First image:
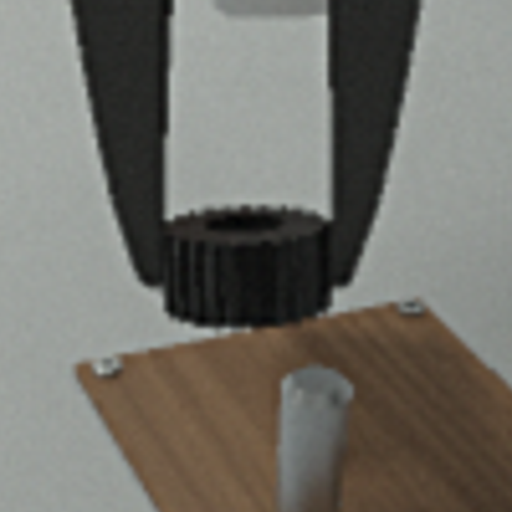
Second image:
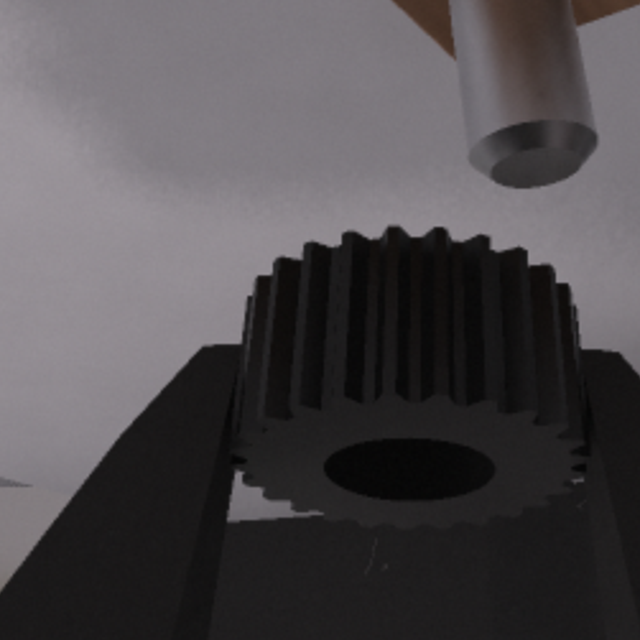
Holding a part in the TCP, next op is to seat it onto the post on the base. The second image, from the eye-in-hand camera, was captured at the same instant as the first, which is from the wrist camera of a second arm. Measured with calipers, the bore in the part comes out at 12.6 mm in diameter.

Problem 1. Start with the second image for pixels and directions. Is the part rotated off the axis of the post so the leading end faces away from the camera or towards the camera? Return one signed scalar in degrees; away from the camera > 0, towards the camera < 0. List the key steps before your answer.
If it were straight, the part would be seen about 73° from end-on
It's seen about 59° from end-on
Its tail end leans 73 - 59 = 14° towards the camera, so its leading end points away from the camera
Final answer: 14
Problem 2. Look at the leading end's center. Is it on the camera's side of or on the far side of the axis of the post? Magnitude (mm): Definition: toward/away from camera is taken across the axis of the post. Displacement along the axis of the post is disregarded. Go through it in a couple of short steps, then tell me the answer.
The second image: leading end at (411, 321), post at (536, 168)
The first image: leading end at (247, 305), post at (317, 380)
Let g be the gap along the axis, d the offset away from the second image's camera, and s the offset to the right in the second image
s ≈ -11.8 mm
In the second image it looks 10.7 mm out along the axis: 0.91 g + 0.41 d + 0.03 s = 10.7
In the first image it looks 10.7 mm out along the axis: 0.84 g - 0.54 d + 0.05 s = 10.7
Solving: g = 12.7 mm, d = -1.2 mm
Final answer: 1.2 mm to the camera's side
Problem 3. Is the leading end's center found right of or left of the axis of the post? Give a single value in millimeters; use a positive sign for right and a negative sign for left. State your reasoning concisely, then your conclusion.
Leading end at (411, 321), post at (536, 168)
Gap along the axis ≈ 12.7 mm
Pushed straight on, it lands at (398, 179)
Its miss has a component of 138.1 px left
Scale that way ≈ 11.66 px/mm
Offset = 138.1 / 11.66 = 11.8 mm
Final answer: -11.8
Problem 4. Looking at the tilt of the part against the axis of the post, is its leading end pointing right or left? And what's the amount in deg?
4 deg right
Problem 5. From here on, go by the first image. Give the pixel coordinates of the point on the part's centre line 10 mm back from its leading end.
(245, 243)
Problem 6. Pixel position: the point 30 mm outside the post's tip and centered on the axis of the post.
(330, 213)
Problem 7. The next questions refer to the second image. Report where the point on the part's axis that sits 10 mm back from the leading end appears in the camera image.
(410, 433)
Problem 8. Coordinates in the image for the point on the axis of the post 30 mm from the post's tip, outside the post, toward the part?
(587, 515)
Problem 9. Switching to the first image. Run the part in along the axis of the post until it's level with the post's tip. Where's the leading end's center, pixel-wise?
(244, 373)
